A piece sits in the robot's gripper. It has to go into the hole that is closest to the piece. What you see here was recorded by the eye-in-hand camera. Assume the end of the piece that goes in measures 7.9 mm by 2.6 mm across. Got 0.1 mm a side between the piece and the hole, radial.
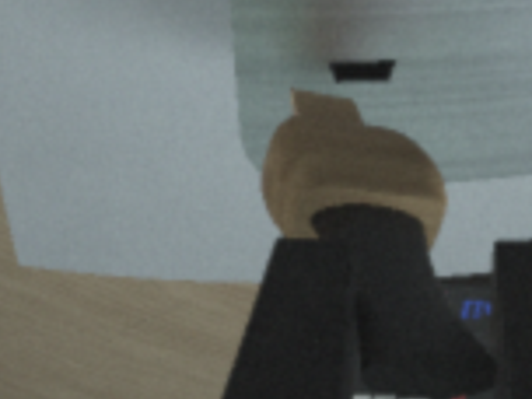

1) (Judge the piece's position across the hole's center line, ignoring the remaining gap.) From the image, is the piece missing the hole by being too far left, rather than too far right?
Yes
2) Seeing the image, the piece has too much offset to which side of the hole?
The left
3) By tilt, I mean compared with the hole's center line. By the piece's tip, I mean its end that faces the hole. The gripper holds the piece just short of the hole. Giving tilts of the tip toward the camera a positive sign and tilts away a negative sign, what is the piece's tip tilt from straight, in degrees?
-3°
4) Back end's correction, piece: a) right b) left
b
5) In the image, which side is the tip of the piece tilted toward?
Left
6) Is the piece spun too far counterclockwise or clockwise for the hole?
Clockwise
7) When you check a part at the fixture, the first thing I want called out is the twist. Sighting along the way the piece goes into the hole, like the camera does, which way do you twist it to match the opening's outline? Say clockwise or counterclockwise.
counterclockwise
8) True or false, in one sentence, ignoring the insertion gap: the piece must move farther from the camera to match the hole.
False, it must not move farther from the camera.
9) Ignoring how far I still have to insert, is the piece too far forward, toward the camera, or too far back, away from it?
It's too far back.
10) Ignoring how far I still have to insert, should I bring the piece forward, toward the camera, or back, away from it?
I should bring it forward.
